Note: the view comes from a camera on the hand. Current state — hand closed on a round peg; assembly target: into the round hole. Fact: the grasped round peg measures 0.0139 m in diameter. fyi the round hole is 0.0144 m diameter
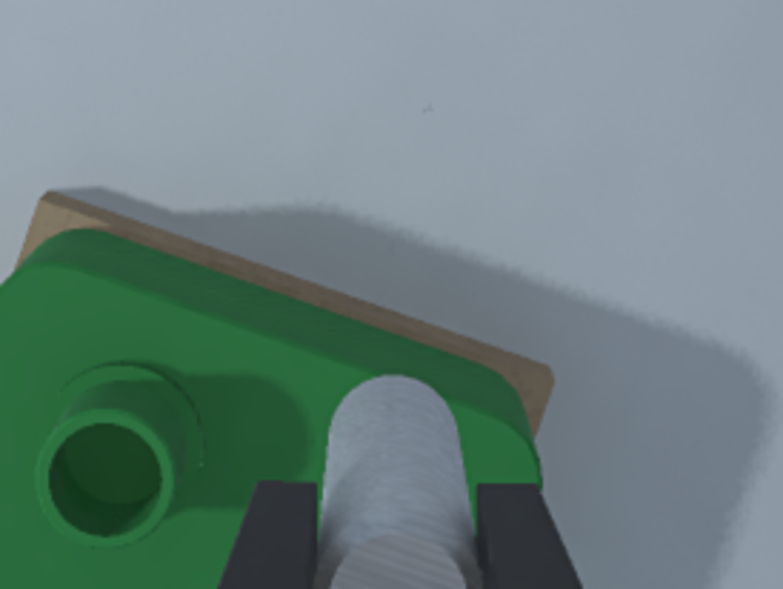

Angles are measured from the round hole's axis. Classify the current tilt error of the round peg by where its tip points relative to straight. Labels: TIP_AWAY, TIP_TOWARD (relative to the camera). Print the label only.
TIP_AWAY
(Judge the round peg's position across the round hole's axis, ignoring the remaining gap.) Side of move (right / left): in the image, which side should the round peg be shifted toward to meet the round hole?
Left
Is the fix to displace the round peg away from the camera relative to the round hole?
Yes
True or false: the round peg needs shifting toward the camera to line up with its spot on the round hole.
False
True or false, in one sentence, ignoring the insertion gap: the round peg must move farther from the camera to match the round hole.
True, it must move farther from the camera.
